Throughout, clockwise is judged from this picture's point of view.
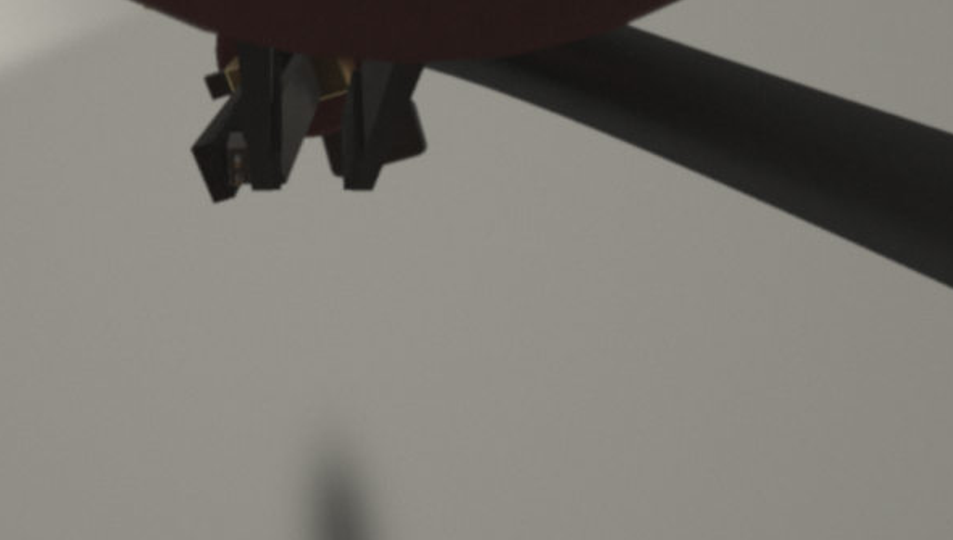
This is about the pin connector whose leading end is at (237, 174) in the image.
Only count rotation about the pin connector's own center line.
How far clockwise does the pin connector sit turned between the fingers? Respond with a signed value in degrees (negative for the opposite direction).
18
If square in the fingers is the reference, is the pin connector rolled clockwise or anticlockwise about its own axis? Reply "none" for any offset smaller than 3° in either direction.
clockwise
